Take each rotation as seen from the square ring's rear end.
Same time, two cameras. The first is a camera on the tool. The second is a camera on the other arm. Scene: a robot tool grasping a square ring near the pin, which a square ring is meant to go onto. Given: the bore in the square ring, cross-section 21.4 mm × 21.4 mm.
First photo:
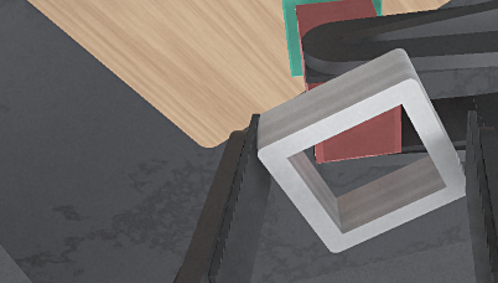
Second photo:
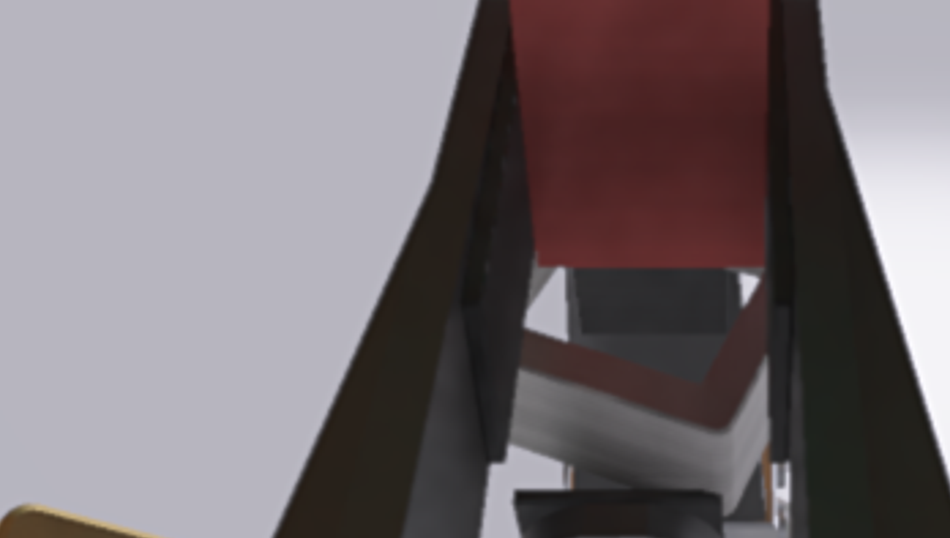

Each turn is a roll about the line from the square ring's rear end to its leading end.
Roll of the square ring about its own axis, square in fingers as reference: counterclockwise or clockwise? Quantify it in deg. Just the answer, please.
22.6 deg counterclockwise
